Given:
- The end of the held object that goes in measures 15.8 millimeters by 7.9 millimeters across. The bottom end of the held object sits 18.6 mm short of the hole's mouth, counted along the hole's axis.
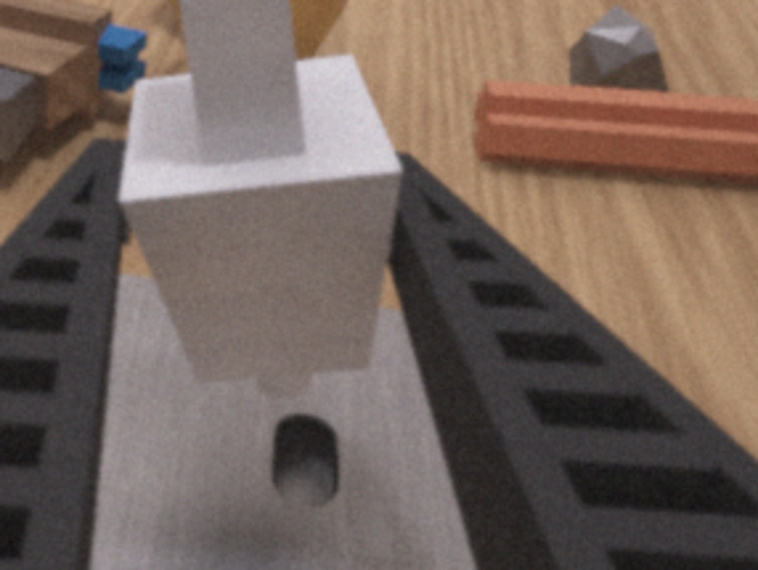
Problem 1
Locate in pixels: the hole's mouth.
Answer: (305, 457)
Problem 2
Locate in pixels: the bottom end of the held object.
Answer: (280, 362)
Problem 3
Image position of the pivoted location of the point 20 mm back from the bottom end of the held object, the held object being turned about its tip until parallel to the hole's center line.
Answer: (291, 234)
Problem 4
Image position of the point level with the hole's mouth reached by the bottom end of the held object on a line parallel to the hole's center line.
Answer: (271, 468)
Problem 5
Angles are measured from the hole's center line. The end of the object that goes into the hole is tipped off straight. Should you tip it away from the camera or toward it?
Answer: away
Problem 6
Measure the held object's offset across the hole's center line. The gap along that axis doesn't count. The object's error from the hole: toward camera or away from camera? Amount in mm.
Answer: Toward camera, 3.3 mm.
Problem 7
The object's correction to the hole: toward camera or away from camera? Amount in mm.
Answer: Away from camera, 3.3 mm.
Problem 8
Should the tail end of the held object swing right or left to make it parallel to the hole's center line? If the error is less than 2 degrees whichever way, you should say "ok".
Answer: Right
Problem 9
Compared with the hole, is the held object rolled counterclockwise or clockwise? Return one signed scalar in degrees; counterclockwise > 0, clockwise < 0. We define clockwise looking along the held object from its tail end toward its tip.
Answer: 7
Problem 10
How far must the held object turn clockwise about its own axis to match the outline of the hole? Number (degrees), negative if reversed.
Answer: 7
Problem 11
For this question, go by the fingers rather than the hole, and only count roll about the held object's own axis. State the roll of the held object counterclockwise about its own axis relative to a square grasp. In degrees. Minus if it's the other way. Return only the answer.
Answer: 0
